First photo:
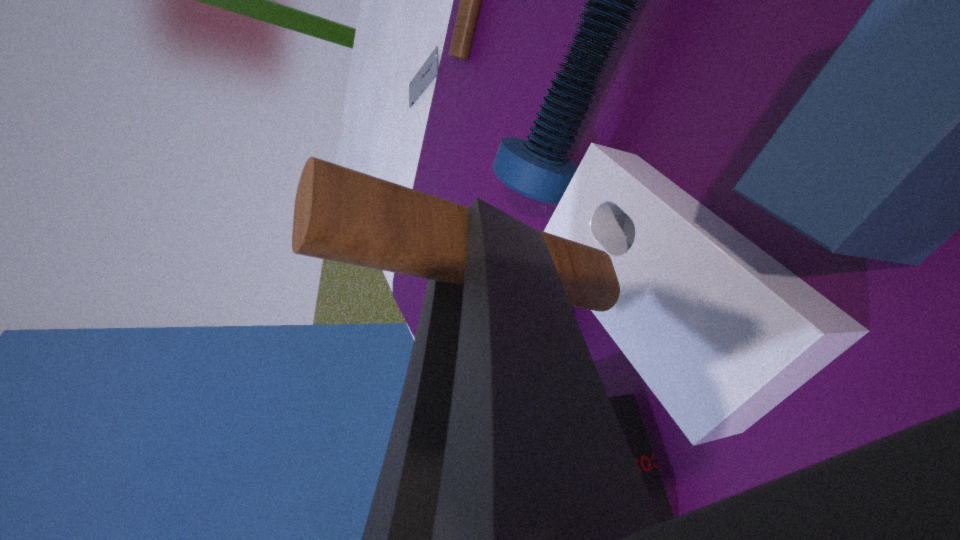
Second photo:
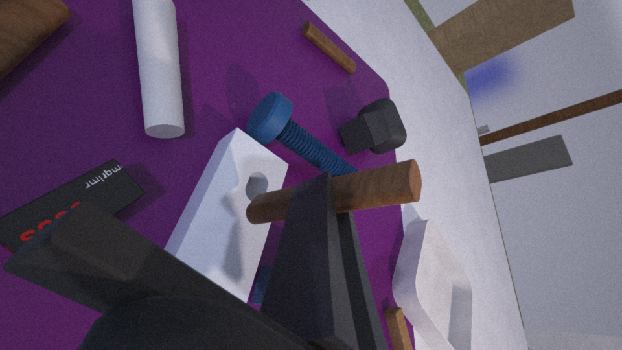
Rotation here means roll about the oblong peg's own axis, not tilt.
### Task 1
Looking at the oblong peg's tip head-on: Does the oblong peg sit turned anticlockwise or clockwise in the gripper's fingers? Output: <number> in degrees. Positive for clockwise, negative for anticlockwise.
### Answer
-13
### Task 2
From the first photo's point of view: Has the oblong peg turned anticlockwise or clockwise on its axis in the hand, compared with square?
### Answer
clockwise
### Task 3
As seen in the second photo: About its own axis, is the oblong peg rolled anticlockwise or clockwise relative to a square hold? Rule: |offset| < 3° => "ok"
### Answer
clockwise
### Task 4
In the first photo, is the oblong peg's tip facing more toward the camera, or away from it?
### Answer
away
